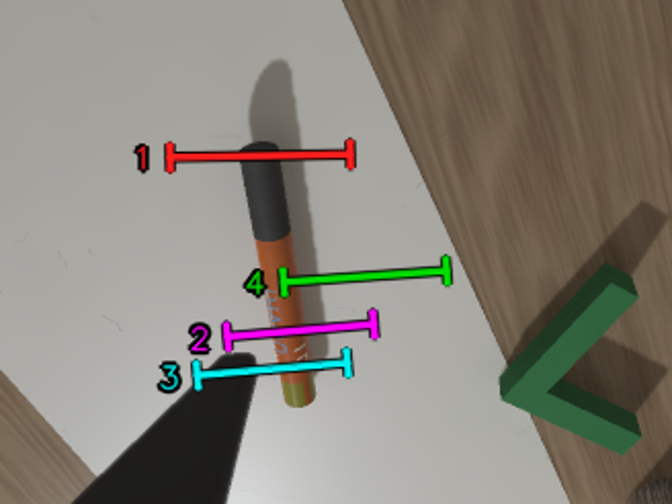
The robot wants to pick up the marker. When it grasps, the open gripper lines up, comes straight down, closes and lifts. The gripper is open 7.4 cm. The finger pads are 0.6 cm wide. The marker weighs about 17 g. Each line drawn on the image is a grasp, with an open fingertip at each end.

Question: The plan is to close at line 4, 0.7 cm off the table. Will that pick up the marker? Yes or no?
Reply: No
